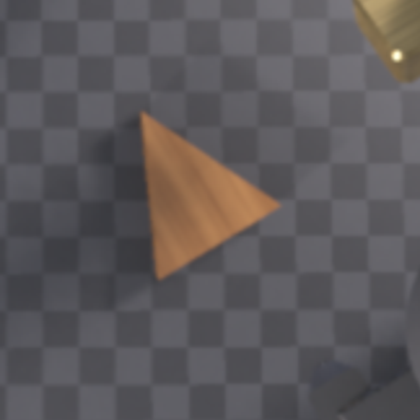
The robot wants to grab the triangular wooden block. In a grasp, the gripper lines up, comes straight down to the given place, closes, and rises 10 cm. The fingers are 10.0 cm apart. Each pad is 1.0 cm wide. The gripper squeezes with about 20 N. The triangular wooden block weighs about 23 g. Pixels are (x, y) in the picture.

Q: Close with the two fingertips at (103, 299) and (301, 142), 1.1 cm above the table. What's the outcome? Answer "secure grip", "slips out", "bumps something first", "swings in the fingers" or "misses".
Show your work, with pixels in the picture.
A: Way in: clear.
The fingers overlap it by 1.3 cm from their tips.
Width at the pads: 5.1 cm
Once gripped, the pads press on it about 25° from head-on.
Weight: about 23 g
Center of mass: (192, 198), 1.0 cm horizontally from the middle of where it's gripped
The pads can hold that.
Answer: secure grip
